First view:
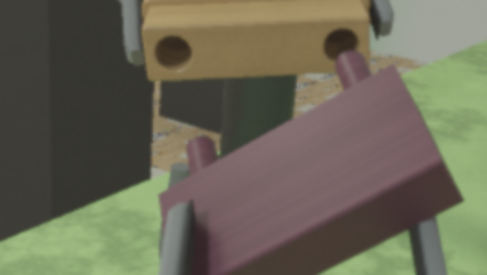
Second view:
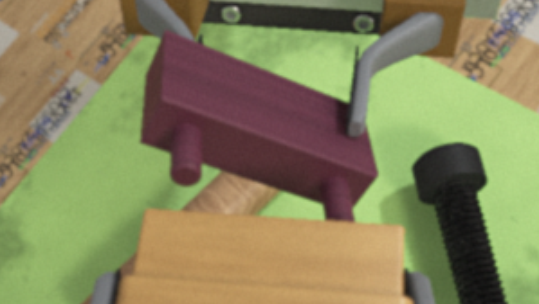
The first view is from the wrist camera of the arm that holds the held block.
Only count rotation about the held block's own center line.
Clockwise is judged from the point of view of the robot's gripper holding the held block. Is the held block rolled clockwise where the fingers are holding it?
No

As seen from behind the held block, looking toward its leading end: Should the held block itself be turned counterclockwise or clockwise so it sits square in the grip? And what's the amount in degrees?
Clockwise, 27°

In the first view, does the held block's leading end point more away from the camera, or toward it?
Away

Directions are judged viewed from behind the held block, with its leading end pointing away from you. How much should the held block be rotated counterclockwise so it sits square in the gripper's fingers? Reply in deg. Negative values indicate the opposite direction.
-27
